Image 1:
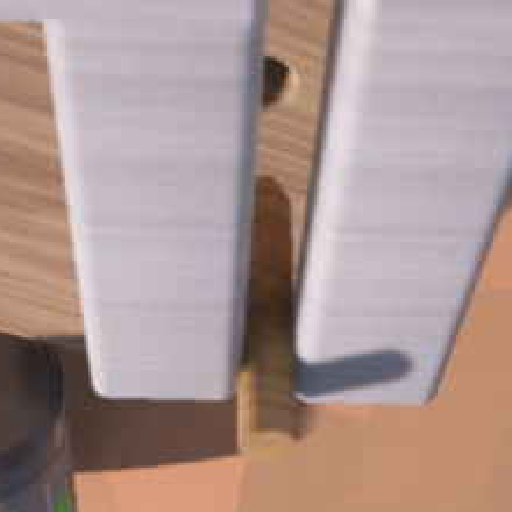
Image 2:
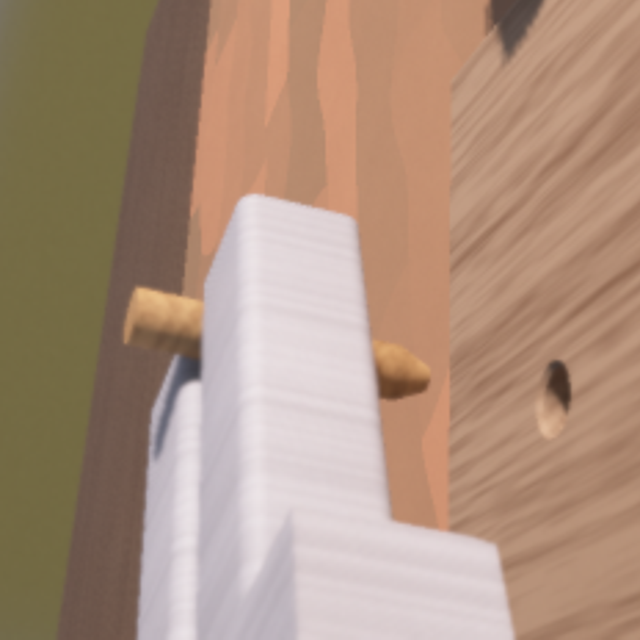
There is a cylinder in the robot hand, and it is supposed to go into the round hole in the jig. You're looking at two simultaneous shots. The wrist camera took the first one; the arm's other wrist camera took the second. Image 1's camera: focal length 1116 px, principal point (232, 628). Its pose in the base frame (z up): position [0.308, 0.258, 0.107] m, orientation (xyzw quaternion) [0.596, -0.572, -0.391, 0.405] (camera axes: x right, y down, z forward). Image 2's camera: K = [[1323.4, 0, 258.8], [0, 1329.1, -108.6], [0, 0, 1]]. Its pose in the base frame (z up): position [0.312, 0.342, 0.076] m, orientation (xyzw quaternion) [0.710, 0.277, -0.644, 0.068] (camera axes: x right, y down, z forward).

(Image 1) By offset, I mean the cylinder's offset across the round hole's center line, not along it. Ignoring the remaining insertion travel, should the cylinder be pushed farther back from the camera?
Yes.
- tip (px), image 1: (265, 183)
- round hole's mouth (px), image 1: (262, 85)
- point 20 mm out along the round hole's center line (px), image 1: (263, 246)
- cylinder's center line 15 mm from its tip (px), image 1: (266, 314)
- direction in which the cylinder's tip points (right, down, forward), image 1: [0.00, -0.93, 0.37]
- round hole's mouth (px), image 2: (553, 398)
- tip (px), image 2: (425, 379)
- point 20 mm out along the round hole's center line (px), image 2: (358, 356)
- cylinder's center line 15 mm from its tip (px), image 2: (274, 346)
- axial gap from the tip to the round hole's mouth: 13.3 mm
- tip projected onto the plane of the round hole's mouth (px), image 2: (554, 407)
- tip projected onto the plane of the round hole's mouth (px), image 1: (264, 77)
